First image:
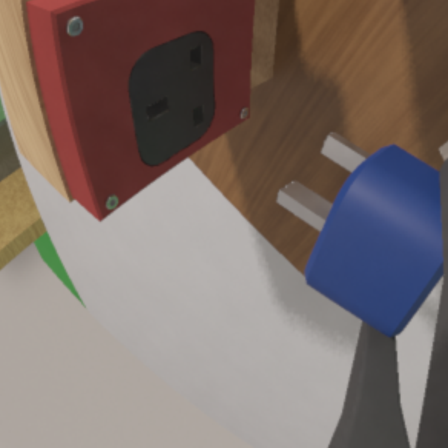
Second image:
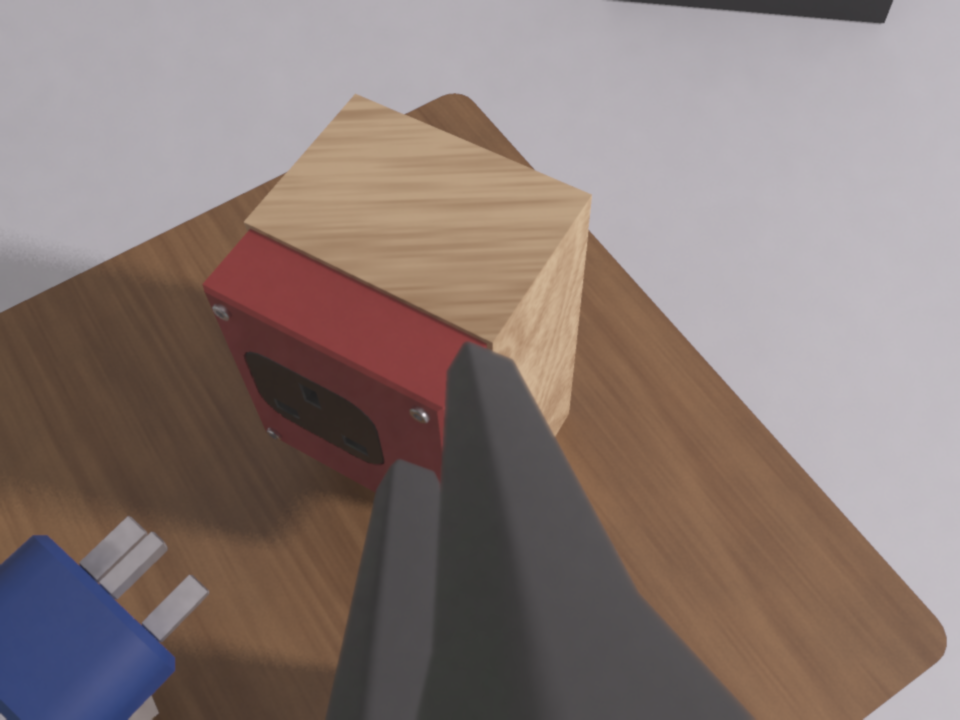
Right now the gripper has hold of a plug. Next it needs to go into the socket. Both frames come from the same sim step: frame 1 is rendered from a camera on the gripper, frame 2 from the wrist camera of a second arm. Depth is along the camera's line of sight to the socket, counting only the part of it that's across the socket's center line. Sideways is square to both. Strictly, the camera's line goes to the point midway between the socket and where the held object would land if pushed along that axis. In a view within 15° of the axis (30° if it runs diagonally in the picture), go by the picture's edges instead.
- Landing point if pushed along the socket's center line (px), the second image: [278, 398]

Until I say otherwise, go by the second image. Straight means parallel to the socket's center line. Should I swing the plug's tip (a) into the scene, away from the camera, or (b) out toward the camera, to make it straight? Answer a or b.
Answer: a

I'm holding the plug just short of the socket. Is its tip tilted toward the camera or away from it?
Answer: Toward the camera.
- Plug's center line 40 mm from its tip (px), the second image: [34, 673]
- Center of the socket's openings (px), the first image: [176, 99]
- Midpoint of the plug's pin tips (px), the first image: [298, 180]

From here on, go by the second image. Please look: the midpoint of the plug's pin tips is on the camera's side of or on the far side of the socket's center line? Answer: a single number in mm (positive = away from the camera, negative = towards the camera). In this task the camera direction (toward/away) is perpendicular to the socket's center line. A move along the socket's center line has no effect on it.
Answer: 10.4

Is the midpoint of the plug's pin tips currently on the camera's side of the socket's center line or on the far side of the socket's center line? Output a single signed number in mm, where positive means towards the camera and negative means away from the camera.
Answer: -10.4
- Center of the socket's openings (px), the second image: [314, 410]
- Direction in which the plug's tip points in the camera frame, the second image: [0.64, -0.67, 0.38]
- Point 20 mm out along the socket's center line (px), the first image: [218, 119]
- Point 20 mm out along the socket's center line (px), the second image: [268, 472]

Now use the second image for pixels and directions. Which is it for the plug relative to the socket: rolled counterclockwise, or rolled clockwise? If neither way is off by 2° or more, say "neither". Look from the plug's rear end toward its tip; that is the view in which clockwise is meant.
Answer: Clockwise
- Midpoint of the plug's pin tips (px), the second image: [165, 546]

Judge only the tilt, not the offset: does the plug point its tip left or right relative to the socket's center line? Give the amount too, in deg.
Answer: Right, 8.6°

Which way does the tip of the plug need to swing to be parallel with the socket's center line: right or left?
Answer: Left
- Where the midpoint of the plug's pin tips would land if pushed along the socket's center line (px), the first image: [191, 126]
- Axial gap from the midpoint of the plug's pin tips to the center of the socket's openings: 47.3 mm

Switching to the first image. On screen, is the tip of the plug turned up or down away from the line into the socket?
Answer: up
